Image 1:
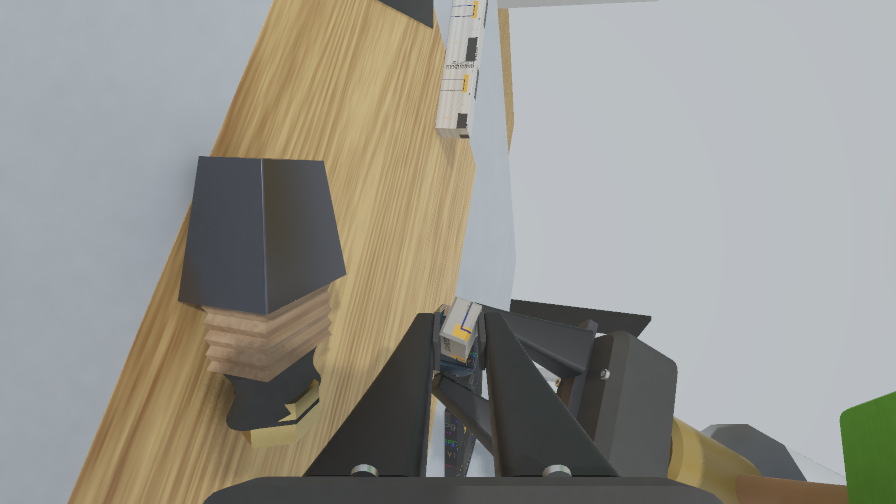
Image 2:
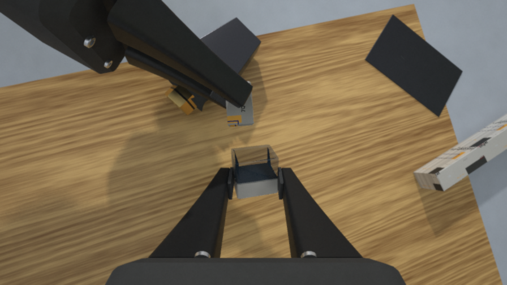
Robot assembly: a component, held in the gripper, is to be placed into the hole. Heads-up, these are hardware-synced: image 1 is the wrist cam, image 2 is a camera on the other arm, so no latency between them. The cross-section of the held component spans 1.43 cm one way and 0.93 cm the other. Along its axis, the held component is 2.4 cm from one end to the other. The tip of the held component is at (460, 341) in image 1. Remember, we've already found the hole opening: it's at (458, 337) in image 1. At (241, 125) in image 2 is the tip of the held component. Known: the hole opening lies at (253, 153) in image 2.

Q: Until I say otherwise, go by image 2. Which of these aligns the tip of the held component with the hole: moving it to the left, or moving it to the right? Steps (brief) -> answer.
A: Tip at (241, 125), hole at (253, 153)
Gap along the axis ≈ 16.5 mm
Pushed straight in, it lands at (242, 151)
Its miss has a component of 11.3 px to the left
Scale that way ≈ 1.69 px/mm
Offset = 11.3 / 1.69 = 6.7 mm
=> Right
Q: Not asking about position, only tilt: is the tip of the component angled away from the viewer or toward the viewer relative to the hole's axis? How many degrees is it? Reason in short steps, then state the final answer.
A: If it were straight, the component would be seen about 69° from end-on
It's seen about 89° from end-on
Its back end leans 89 - 69 = 20° away from the viewer, so its tip points toward the viewer
=> Toward, 20°
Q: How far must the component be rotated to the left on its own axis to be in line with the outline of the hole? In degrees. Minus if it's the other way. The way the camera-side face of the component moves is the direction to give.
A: -13
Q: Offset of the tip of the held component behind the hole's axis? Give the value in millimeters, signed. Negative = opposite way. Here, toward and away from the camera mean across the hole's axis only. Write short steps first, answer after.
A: Image 2: tip at (241, 125), hole at (253, 153)
Image 1: tip at (460, 341), hole at (458, 337)
Let g be the gap along the axis, d the offset away from image 2's camera, and s the offset to the right in image 2
s ≈ -6.7 mm
In image 2 it looks 15.7 mm out along the axis: 0.88 g + 0.47 d + 0.01 s = 15.7
In image 1 it looks 1.6 mm across the axis (down is positive): -0.83 d - 0.56 s = 1.6
Solving: g = 16.5 mm, d = 2.6 mm
=> 2.6
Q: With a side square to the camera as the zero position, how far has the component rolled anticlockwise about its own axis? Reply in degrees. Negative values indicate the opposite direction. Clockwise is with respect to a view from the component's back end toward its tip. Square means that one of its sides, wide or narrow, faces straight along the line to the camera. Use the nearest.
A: -4
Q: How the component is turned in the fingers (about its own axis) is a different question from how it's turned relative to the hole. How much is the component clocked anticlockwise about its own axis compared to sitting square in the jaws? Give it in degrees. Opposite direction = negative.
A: -23
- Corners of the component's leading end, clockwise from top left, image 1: (457, 322), (475, 329), (463, 360), (445, 352)
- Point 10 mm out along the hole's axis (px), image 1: (466, 331)
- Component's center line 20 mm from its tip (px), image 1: (460, 322)
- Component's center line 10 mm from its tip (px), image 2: (240, 108)
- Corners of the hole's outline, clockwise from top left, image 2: (234, 149), (267, 145), (274, 157), (238, 162)
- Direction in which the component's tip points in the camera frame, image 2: [0.07, 0.99, 0.08]
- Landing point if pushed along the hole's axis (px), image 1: (447, 349)
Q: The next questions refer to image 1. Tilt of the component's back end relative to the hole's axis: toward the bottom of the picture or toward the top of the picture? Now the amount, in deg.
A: Up, 5°
